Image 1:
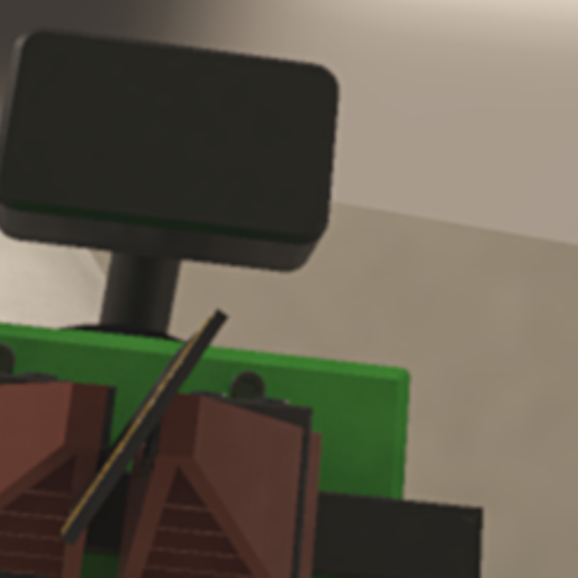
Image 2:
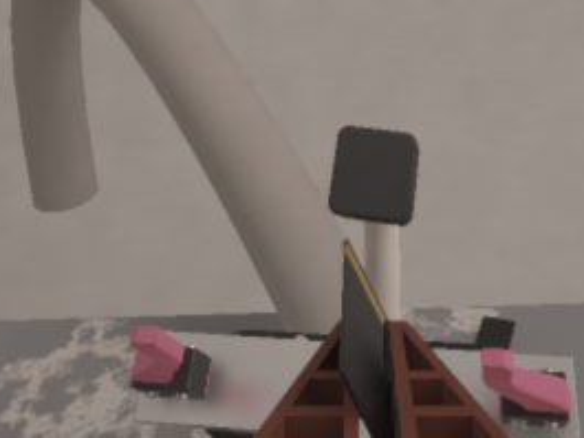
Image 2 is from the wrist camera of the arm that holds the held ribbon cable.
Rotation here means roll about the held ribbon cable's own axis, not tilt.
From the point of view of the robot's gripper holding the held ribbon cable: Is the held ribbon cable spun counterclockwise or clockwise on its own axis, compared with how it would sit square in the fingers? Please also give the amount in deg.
Counterclockwise, 28 deg
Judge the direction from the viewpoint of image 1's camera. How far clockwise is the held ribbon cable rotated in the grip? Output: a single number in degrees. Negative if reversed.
28
